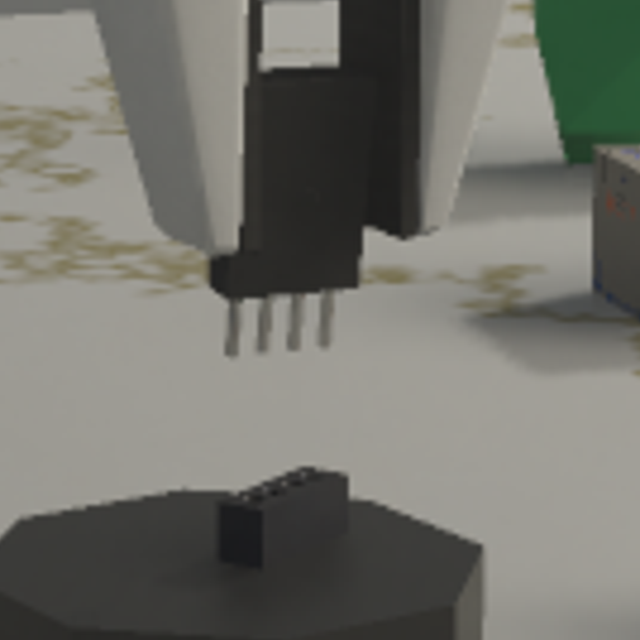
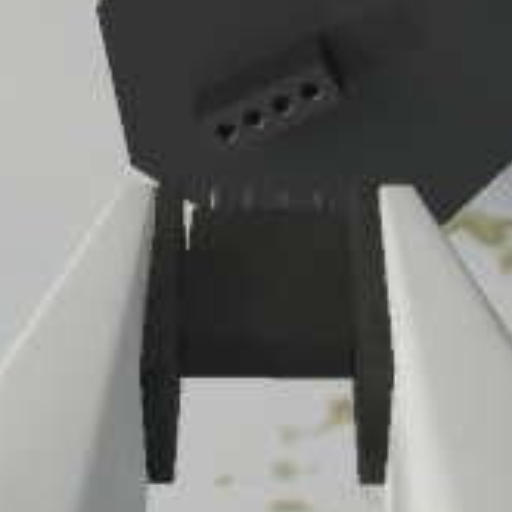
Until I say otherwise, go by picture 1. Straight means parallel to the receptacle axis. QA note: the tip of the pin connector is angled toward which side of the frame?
Left

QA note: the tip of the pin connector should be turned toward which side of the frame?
Right

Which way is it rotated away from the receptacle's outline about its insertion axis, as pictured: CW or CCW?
CW

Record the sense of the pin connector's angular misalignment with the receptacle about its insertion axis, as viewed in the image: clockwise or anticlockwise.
clockwise

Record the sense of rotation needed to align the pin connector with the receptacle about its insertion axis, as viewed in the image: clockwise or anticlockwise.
anticlockwise

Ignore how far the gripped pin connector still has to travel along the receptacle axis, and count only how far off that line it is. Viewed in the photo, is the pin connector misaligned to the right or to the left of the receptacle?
Left

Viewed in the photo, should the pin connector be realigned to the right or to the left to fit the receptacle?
Right

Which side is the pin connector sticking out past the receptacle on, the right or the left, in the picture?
left

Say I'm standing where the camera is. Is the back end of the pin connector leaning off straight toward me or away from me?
Toward

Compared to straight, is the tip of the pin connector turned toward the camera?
No

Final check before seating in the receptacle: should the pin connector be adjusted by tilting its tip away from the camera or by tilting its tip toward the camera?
It should be adjusted by tilting its tip 7° toward the camera.
